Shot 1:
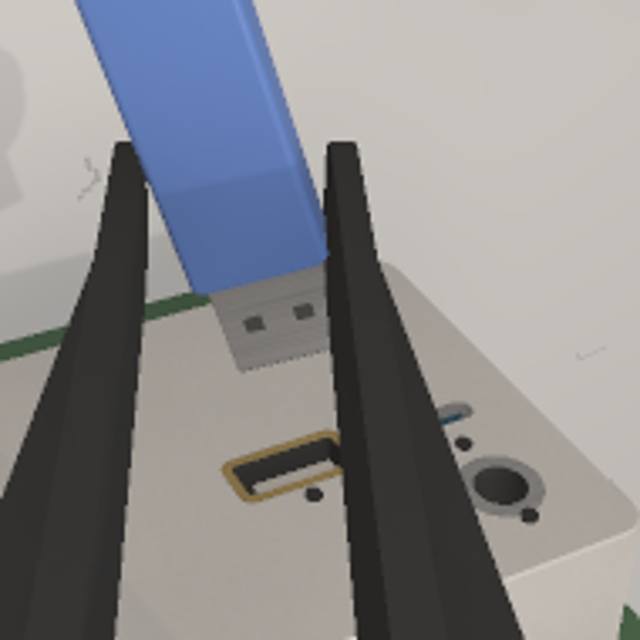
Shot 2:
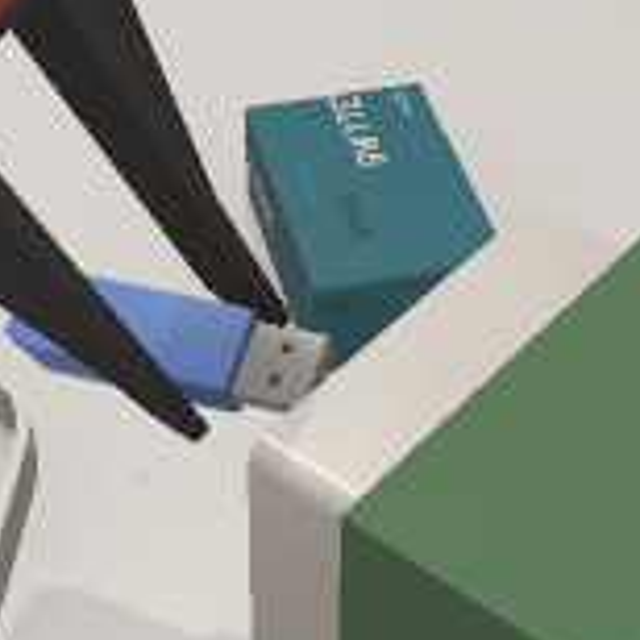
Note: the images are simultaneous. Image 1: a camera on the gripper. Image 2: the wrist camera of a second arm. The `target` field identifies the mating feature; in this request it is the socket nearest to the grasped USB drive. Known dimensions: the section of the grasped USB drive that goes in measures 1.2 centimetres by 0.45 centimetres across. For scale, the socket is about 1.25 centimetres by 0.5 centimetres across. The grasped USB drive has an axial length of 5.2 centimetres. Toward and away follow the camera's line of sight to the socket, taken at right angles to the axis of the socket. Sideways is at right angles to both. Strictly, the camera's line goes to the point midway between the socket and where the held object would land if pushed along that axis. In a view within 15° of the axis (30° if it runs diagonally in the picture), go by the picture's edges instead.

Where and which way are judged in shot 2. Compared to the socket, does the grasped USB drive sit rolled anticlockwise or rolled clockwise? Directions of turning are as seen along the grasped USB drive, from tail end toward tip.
clockwise

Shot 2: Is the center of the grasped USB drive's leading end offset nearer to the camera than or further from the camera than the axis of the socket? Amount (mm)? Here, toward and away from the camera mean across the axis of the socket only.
0.2 mm further

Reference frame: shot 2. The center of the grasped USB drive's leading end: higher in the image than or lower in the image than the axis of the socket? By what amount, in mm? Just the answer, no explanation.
0.1 mm lower

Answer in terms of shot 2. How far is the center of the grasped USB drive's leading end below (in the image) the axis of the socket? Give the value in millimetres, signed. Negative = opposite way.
0.1

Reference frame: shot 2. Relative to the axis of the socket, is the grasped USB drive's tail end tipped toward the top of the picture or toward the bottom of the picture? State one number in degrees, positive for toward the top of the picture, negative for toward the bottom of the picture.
-17

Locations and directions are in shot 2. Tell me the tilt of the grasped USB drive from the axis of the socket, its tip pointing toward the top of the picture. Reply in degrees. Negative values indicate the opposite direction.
17

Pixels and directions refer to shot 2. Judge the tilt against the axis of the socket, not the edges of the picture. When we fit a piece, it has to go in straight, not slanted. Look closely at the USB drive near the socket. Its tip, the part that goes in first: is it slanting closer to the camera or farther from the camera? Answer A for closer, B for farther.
B

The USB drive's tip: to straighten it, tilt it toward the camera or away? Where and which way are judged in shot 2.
Toward, by 4°.
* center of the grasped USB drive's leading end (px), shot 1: (293, 347)
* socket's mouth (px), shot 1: (290, 465)
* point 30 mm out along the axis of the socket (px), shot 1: (297, 238)
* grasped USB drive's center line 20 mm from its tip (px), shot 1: (236, 191)
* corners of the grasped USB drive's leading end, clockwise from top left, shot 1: (239, 347), (347, 320), (350, 346), (239, 374)
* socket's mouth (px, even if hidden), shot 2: (406, 429)
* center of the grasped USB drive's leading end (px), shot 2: (320, 378)
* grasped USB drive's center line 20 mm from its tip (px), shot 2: (200, 352)
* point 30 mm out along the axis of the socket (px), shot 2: (250, 335)
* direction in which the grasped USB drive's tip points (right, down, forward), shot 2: [0.93, 0.16, -0.35]
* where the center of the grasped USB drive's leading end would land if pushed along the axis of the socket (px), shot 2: (406, 429)
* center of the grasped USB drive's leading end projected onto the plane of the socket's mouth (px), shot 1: (290, 464)
